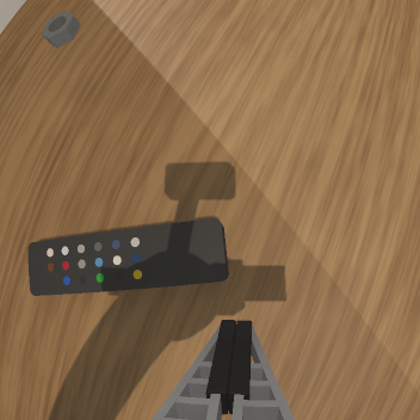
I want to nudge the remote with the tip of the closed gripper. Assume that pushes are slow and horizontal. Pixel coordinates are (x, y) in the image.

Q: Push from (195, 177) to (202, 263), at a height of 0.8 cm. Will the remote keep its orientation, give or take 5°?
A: No.
